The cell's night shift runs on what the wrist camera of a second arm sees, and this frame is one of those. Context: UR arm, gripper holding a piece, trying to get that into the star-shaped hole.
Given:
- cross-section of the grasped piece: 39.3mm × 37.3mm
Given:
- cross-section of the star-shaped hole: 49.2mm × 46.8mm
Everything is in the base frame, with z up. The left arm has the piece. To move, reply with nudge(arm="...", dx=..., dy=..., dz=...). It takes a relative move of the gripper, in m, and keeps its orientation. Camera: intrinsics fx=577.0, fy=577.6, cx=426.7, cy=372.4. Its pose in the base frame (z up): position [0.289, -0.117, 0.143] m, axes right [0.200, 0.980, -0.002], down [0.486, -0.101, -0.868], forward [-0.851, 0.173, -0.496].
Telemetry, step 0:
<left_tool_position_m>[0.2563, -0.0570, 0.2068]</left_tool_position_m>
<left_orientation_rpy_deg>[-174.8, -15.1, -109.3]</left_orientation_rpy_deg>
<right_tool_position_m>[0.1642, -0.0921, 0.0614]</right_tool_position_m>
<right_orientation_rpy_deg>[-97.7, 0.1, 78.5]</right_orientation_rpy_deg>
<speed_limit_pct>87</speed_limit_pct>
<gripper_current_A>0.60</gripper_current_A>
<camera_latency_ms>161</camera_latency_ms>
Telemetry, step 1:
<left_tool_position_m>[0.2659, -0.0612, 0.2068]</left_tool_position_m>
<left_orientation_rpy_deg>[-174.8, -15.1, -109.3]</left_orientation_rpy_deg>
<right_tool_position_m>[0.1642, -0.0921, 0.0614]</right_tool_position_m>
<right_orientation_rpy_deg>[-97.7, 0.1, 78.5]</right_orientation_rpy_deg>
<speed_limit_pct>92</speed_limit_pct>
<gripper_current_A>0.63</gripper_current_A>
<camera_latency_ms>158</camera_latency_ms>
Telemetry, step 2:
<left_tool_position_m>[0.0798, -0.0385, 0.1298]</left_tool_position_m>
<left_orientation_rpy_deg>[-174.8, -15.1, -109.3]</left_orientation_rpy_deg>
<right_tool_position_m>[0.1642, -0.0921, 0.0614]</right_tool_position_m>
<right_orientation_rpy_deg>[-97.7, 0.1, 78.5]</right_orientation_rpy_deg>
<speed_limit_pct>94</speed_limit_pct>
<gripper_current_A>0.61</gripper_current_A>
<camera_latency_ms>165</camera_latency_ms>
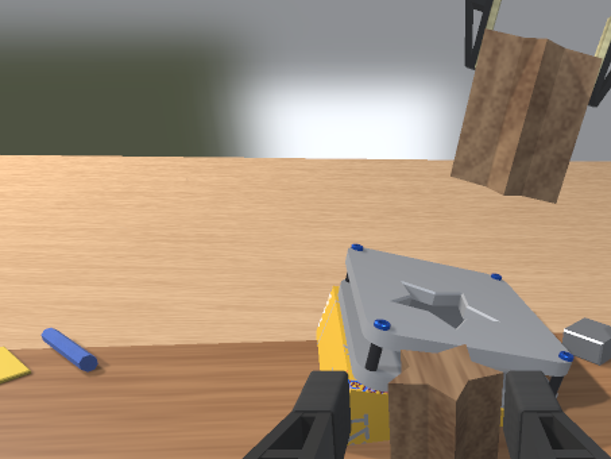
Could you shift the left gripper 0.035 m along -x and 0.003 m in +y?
nudge(arm="left", dx=-0.0350, dy=0.0030, dz=0.0000)
